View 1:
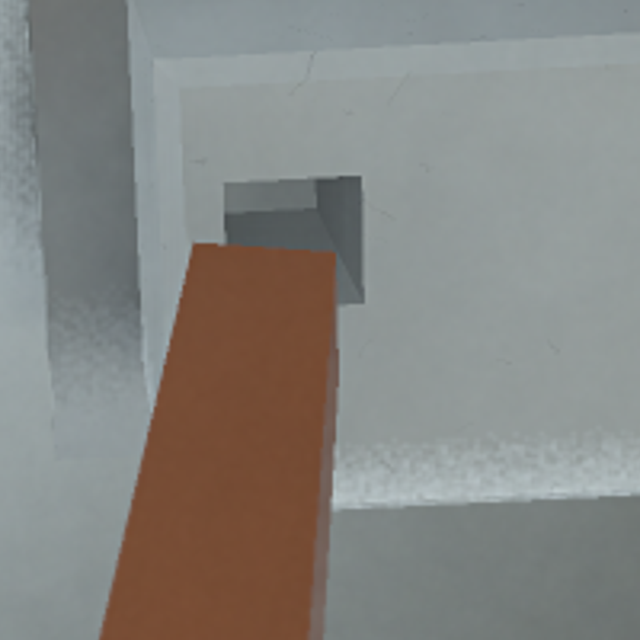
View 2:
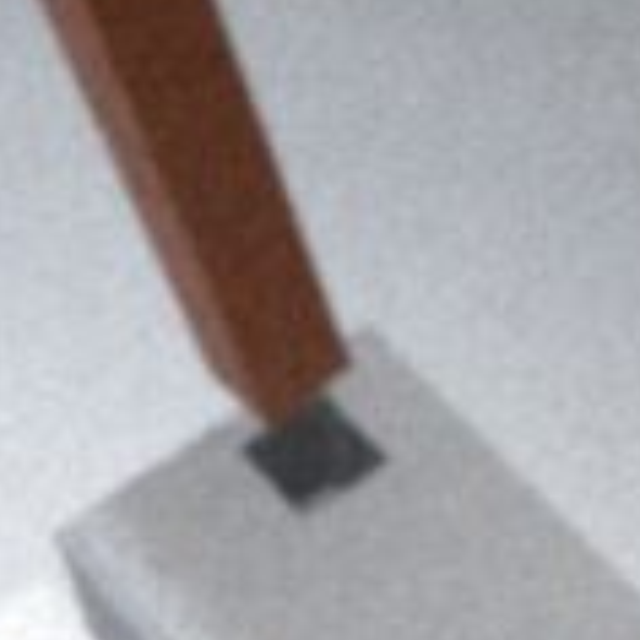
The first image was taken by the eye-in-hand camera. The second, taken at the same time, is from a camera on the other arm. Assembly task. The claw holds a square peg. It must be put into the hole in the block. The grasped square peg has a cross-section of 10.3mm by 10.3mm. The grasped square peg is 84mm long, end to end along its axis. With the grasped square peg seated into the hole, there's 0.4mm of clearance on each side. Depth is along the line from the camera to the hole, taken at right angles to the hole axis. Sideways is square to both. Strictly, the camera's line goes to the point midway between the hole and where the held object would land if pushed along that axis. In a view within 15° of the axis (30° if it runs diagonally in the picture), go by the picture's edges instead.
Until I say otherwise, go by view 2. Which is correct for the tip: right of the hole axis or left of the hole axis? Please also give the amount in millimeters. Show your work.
Tip at [281, 372], hole at [314, 454]
Gap along the axis ≈ 9.8 mm
Pushed straight in, it lands at [288, 429]
Its miss has a component of 22.6 px left
Scale that way ≈ 9.88 px/mm
Offset = 22.6 / 9.88 = 2.3 mm
So: left, 2.3 mm
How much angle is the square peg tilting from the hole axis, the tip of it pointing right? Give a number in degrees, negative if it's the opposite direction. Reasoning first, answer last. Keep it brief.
Tip at [281, 372]
30 mm back along its center line: [180, 129]
If it were straight, that would be at [256, 160]
The difference has a component of 73.2 px left
At about 11.86 px/mm, that's 73.2 / 11.86 = 6.2 mm
Its back end leans asin(6.2 / 30) = 12° that way, so its tip points right
So: 12
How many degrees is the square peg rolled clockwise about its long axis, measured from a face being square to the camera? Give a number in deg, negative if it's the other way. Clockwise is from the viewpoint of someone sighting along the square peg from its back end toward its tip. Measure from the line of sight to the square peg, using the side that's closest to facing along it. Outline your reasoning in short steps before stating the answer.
Across its tip, its midline runs from [240, 403] to [322, 341]
Square to the camera, that would run from [232, 392] to [330, 351]
So it's rolled about 20° counterclockwise
So: -20
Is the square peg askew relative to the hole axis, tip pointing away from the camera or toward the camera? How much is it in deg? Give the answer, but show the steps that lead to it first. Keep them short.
Tip at [281, 372]
30 mm back along its center line: [180, 129]
If it were straight, that would be at [256, 160]
The difference has a component of 48.3 px away from the camera
At about 8.99 px/mm, that's 48.3 / 8.99 = 5.4 mm
Its back end leans asin(5.4 / 30) = 10° that way, so its tip points toward the camera
So: toward, 10°
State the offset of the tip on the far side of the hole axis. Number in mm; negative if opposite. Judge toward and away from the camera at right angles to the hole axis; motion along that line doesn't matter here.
3.4
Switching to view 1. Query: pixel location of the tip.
[266, 309]
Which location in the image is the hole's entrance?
[294, 243]
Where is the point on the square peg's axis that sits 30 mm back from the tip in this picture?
[222, 616]
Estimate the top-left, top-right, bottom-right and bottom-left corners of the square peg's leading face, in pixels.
[193, 242], [336, 252], [339, 376], [199, 363]
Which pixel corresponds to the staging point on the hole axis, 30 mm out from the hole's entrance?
[395, 470]
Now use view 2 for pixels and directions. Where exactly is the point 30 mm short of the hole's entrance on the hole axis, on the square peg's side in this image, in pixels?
[294, 264]
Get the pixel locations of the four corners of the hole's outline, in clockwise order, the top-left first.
[237, 448], [323, 390], [391, 460], [303, 520]
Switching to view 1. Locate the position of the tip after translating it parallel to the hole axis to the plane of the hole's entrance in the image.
[243, 248]
